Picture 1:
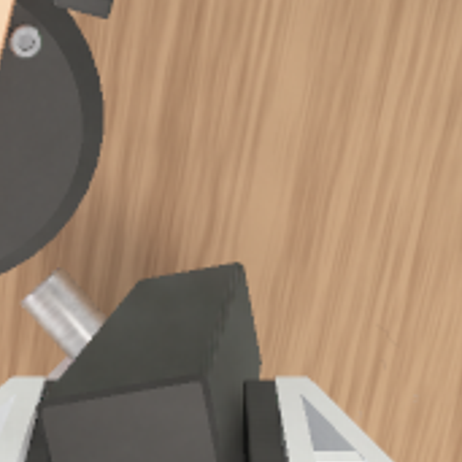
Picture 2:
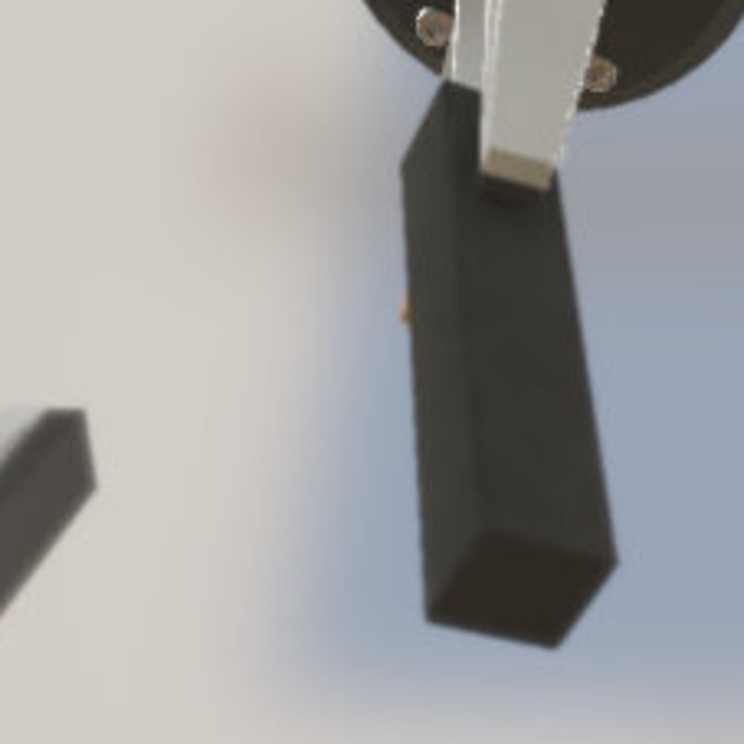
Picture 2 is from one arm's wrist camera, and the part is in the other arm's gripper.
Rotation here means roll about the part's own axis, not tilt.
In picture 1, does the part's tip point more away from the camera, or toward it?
Away
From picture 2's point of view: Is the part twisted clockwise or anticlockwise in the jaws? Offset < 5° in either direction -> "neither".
Clockwise
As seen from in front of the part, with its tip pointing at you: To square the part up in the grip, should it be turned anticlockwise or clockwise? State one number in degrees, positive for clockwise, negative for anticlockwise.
-11
